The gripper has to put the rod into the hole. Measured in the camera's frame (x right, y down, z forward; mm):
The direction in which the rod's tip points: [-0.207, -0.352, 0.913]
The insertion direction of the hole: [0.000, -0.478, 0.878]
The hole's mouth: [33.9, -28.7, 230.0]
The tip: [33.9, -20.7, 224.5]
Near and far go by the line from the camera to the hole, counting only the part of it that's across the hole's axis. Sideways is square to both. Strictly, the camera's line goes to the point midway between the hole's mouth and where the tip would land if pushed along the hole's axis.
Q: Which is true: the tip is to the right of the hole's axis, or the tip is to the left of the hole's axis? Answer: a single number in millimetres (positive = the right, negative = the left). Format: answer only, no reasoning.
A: -2
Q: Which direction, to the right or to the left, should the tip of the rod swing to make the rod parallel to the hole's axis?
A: right
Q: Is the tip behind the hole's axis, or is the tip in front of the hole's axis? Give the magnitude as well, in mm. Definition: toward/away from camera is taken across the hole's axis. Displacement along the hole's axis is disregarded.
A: behind, 4 mm
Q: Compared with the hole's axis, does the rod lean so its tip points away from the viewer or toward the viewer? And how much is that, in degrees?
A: away, 3 degrees
